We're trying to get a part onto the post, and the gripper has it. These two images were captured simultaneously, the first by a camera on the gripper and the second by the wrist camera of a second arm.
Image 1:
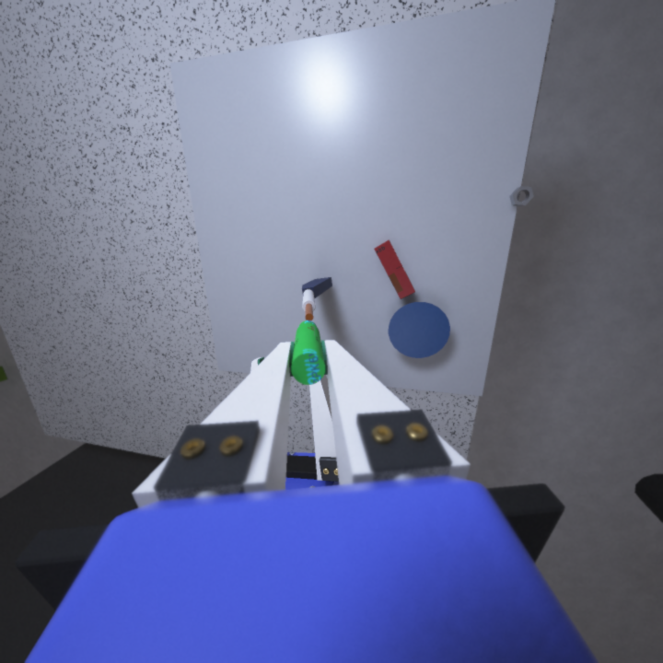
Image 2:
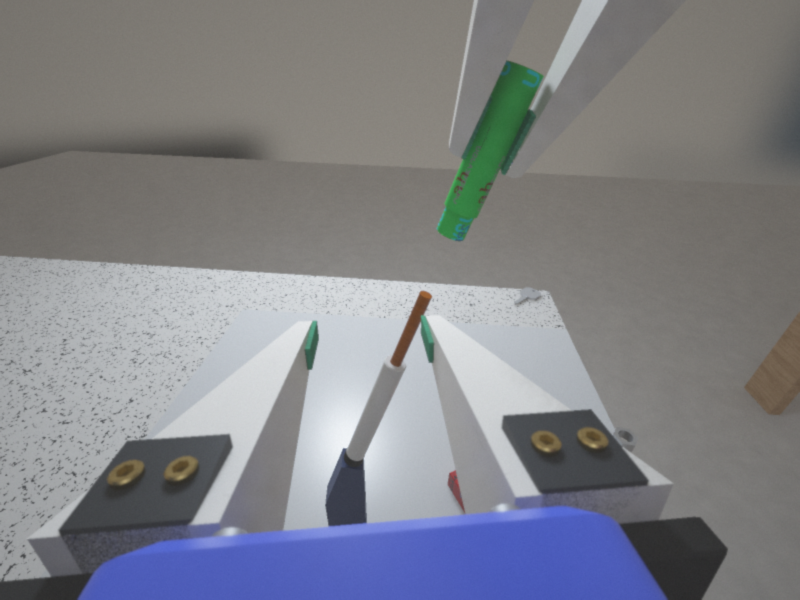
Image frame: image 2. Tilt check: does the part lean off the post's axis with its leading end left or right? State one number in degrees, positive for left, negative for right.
0
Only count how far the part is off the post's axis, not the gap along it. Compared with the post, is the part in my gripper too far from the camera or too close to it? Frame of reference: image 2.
It's too close to the camera.
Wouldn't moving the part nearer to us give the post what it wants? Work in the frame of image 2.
No
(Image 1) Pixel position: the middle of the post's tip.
(309, 317)
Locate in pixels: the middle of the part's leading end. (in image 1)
(307, 329)
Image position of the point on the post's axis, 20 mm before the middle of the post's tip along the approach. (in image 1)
(309, 324)
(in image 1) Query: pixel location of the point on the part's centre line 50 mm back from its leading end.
(308, 359)
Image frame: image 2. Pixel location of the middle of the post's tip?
(426, 294)
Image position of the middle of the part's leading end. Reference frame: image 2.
(450, 234)
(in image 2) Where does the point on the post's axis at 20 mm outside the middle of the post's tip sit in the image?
(443, 255)
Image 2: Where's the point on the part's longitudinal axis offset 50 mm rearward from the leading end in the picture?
(509, 101)
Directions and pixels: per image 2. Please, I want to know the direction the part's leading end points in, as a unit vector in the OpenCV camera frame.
[-0.33, 0.80, 0.50]
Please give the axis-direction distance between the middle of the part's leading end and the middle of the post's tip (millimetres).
30 mm
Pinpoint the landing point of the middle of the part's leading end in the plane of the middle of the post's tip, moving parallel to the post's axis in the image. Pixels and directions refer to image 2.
(423, 294)
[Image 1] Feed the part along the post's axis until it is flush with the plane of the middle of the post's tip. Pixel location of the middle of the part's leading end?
(307, 318)
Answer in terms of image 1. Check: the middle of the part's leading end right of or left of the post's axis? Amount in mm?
left, 1 mm
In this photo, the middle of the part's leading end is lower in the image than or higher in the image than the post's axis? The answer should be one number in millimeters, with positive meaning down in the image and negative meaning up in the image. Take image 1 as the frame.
1
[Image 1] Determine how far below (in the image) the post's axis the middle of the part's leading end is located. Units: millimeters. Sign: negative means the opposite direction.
1
